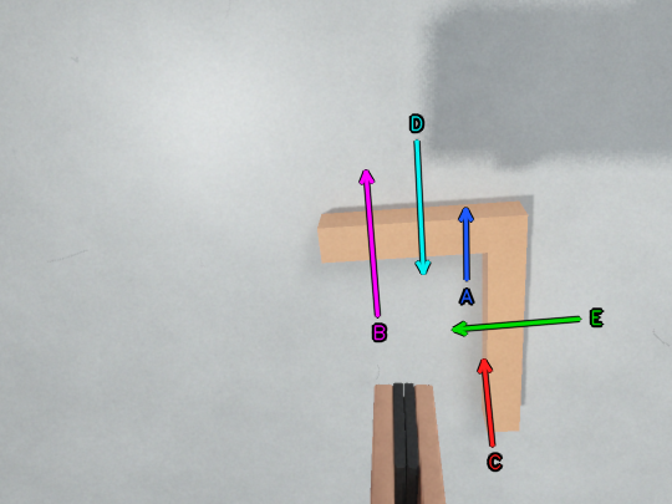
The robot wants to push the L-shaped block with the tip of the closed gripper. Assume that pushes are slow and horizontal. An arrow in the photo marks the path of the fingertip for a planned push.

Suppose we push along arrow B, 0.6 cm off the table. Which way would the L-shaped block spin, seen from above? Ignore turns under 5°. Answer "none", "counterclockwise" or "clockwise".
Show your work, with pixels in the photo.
The push goes from [377, 315] to [365, 172].
In the photo, it goes mostly up.
The center of mass is at [466, 291].
The push's line passes left of the center of mass.
Pushing up, left of the center of mass, turns it clockwise.
Answer: clockwise
